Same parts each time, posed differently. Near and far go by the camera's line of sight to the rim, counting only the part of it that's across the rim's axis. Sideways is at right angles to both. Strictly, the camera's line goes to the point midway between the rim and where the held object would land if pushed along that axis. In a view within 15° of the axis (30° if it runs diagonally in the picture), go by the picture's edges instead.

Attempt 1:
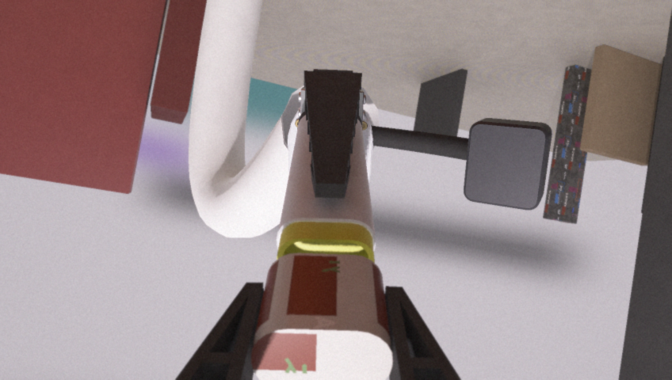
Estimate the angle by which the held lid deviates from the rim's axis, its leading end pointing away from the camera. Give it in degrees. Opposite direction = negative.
0
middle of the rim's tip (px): [325, 261]
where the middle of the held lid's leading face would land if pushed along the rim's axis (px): [325, 263]
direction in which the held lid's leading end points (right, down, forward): [0.00, -0.46, 0.89]

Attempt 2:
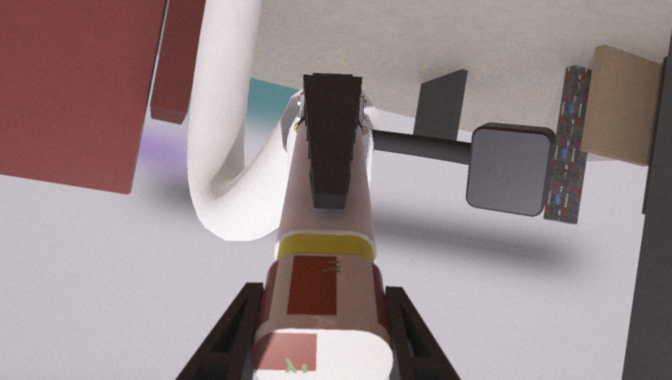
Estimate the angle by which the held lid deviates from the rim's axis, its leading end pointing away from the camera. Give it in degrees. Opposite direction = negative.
0
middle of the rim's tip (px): [324, 275]
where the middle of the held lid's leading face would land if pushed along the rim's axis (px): [324, 275]
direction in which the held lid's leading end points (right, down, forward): [-0.01, -0.46, 0.89]

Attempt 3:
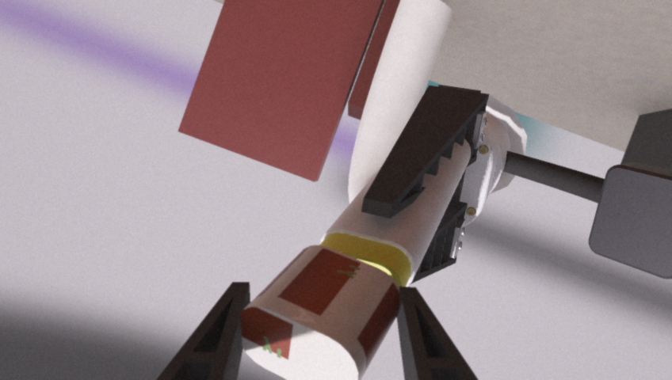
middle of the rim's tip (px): [353, 278]
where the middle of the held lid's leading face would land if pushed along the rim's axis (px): [354, 272]
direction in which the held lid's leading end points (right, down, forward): [0.42, -0.39, 0.81]

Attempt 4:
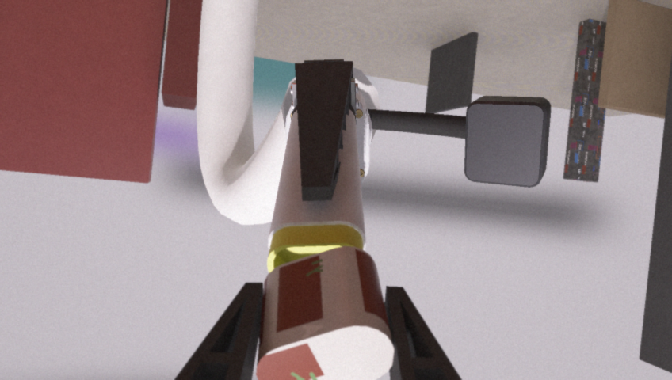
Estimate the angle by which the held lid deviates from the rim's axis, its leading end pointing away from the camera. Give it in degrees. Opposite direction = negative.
0
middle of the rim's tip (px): [316, 265]
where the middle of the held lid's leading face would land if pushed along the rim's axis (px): [321, 258]
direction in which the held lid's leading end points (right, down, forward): [-0.07, -0.50, 0.86]
